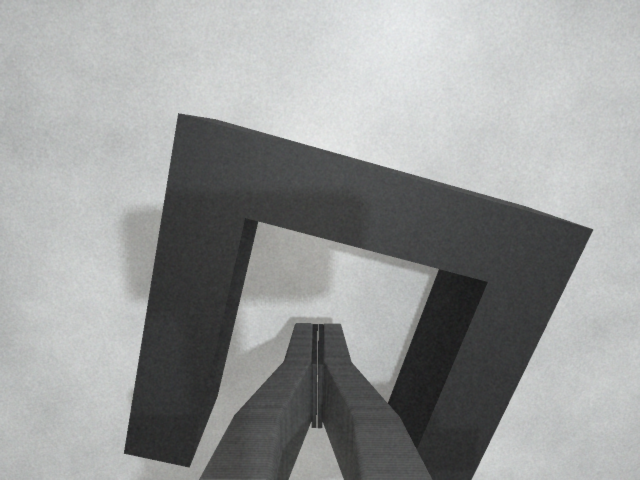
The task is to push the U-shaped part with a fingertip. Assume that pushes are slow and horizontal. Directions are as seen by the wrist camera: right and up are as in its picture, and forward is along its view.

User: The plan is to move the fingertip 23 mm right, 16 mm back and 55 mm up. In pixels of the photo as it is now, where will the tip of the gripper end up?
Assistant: (395, 180)

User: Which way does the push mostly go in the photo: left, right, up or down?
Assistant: up

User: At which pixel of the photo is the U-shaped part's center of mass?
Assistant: (343, 296)

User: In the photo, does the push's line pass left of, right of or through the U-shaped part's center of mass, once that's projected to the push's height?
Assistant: Through it

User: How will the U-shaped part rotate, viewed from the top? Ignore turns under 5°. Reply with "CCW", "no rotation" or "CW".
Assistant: no rotation
